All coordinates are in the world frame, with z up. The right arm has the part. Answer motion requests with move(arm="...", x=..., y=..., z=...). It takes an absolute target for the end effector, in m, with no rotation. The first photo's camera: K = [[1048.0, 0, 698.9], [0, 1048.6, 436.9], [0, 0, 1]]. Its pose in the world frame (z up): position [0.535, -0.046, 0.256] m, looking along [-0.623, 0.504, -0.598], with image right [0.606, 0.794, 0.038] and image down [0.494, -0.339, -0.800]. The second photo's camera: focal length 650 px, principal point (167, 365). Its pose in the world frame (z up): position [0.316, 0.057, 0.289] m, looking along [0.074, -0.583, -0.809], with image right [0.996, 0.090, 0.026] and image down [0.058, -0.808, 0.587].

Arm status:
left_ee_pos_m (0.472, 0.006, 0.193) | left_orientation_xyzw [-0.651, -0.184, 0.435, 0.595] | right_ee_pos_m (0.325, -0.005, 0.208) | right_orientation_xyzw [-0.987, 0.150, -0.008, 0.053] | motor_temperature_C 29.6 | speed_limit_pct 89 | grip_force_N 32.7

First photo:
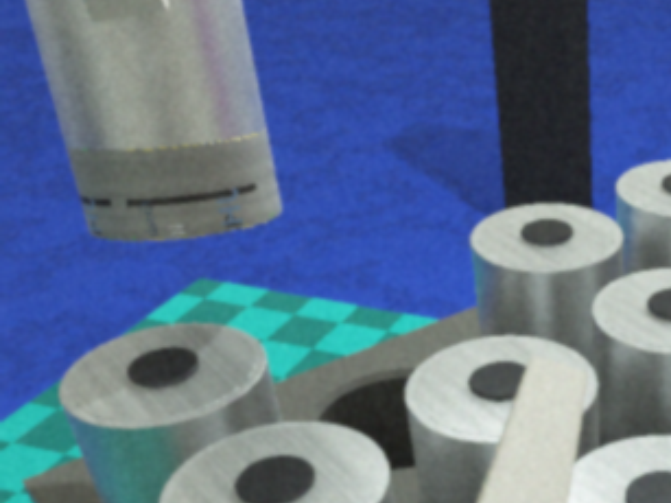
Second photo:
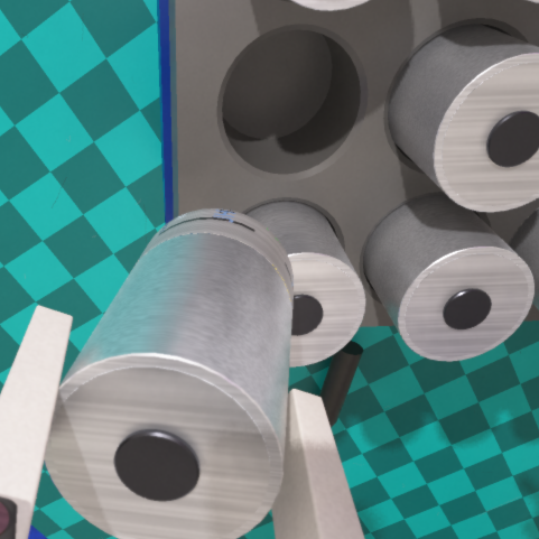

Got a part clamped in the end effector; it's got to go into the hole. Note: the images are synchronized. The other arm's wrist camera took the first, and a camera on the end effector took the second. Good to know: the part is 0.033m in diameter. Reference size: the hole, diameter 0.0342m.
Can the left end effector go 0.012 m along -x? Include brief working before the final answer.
Now at (0.472, 0.006, 0.193)
Move by (-0.012, 0.000, 0.000)
x: 0.472 - 0.012 = 0.460
y: 0.006 + 0.000 = 0.006
z: 0.193 + 0.000 = 0.193
Final answer: move(arm="left", x=0.460, y=0.006, z=0.193)
